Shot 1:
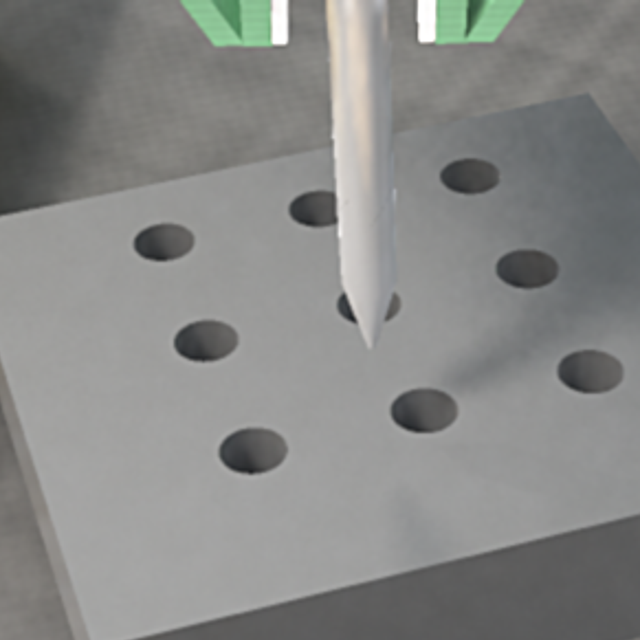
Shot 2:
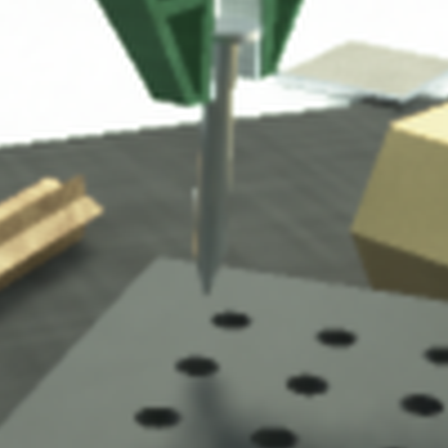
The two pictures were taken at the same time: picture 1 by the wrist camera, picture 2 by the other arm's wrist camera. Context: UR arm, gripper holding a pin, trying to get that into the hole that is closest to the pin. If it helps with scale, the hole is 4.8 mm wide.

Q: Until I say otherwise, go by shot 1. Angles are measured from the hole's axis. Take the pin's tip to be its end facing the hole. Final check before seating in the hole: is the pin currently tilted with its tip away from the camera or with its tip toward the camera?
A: It is tilted with its tip 2° toward the camera.
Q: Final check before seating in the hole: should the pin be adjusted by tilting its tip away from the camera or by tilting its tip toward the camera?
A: It should be adjusted by tilting its tip 2° away from the camera.
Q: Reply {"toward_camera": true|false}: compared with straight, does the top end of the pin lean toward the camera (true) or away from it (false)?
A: {"toward_camera": false}
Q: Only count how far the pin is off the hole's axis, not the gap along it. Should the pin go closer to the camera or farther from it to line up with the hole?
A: Farther
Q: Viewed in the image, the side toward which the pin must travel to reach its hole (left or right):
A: Right
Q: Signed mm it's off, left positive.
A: 3.6 mm
